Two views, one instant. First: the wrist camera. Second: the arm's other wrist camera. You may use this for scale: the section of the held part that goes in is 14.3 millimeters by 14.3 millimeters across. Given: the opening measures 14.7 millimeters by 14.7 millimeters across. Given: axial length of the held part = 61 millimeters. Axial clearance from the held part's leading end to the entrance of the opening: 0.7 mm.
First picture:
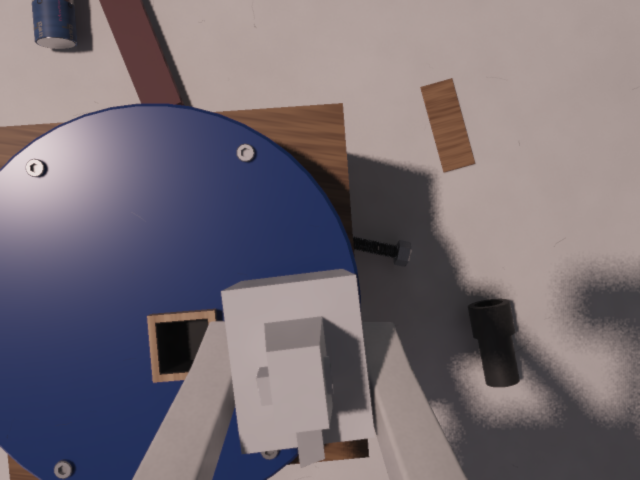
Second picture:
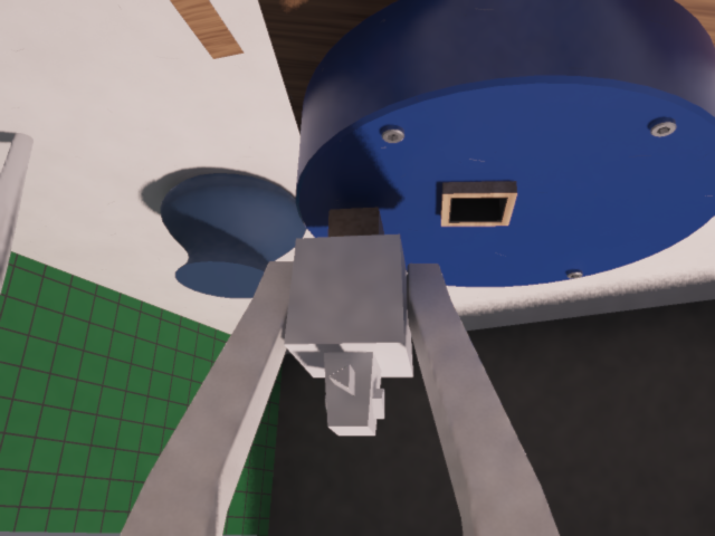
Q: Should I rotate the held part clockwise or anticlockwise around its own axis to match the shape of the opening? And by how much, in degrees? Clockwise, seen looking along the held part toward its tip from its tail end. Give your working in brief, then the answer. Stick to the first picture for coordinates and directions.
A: Across its tip, its midline runs from [276, 329] to [322, 323]
Matched to the opening, that would run from [276, 328] to [322, 324]
So it's rolled about 2° anticlockwise
Answer: 2° clockwise
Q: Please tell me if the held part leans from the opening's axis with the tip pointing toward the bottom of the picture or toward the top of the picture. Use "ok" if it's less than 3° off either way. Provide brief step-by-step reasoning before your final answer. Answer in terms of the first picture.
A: Tip at [299, 326]
50 mm back along its center line: [298, 374]
If it were straight, that would be at [302, 373]
The difference has a component of 0.8 px toward the bottom of the picture
At about 4.85 px/mm, that's 0.8 / 4.85 = 0.2 mm
Its tail end leans asin(0.2 / 50) = 0° that way
Answer: ok
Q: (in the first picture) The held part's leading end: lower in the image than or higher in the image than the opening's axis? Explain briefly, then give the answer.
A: Tip at [299, 326], opening at [183, 346]
Gap along the axis ≈ 0.7 mm
Pushed straight in, it lands at [299, 326]
Its miss has a component of 19.4 px toward the top of the picture
Scale that way ≈ 3.37 px/mm
Offset = 19.4 / 3.37 = 5.8 mm
Answer: Higher
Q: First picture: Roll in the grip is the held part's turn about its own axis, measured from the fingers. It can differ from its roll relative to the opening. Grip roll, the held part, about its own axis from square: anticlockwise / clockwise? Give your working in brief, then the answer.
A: Across its tip, its midline runs from [276, 329] to [322, 323]
Square in the fingers, that would run from [276, 326] to [322, 326]
So it's rolled about 7° anticlockwise
Answer: Anticlockwise
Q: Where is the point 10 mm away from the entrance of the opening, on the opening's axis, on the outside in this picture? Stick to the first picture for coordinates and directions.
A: [176, 354]
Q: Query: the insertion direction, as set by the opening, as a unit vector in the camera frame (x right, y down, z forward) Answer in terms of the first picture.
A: [-0.04, -0.03, 1.00]
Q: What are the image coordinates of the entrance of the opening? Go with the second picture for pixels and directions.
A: [477, 210]
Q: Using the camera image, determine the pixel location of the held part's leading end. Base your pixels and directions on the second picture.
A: [357, 219]
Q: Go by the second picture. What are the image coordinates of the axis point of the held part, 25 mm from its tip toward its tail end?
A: [355, 299]
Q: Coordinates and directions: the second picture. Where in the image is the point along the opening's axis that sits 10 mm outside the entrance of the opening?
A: [478, 242]
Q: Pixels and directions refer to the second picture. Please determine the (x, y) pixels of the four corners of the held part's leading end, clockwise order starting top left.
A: [330, 209], [377, 207], [382, 228], [338, 230]
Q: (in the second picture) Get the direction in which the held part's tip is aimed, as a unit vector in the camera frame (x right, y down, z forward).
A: [0.02, -0.92, 0.39]
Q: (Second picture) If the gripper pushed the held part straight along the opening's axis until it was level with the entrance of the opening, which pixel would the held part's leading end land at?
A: [357, 217]
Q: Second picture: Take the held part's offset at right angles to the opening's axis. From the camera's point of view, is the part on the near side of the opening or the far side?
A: The far side.
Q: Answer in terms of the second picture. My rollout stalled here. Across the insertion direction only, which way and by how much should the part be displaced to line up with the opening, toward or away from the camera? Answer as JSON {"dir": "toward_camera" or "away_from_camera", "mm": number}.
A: {"dir": "toward_camera", "mm": 3.5}
